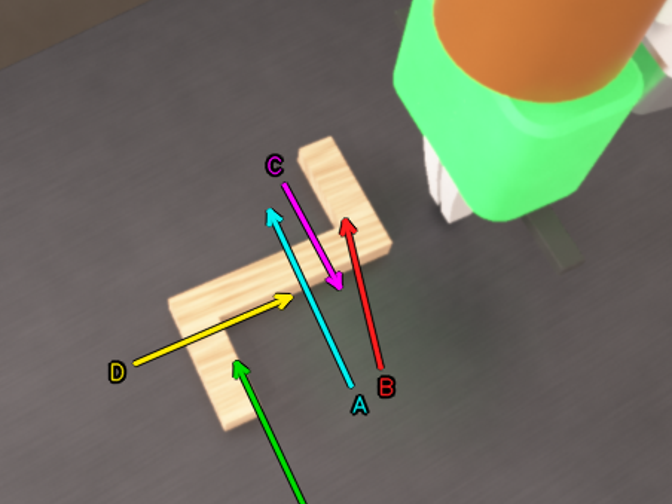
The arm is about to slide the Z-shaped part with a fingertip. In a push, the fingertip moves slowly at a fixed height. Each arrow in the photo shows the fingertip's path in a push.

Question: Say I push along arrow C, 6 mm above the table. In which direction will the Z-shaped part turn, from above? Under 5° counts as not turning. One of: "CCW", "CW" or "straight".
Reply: CW

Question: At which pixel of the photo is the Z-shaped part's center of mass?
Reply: (280, 275)

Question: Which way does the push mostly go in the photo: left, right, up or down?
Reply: down

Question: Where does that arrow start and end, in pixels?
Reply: From (284, 184) to (339, 287)
